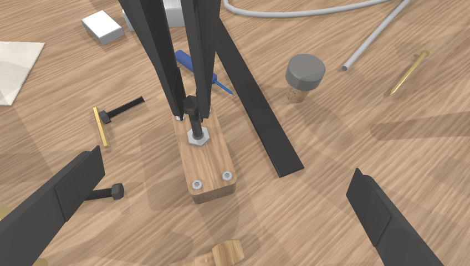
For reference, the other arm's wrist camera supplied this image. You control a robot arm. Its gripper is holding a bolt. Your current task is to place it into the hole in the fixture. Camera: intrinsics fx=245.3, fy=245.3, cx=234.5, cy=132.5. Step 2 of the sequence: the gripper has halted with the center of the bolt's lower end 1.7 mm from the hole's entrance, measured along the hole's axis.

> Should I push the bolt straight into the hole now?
Yes. It's lined up and straight, so guide it straight in.

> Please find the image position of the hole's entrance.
(198, 134)

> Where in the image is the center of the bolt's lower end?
(197, 133)

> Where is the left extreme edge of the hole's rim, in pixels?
(193, 135)

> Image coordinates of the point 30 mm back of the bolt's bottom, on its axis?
(192, 106)

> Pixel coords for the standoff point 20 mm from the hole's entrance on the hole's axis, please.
(194, 118)

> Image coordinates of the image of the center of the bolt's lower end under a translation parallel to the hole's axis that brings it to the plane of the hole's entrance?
(198, 134)

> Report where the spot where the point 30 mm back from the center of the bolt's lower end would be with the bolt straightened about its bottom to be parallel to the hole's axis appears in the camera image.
(192, 106)
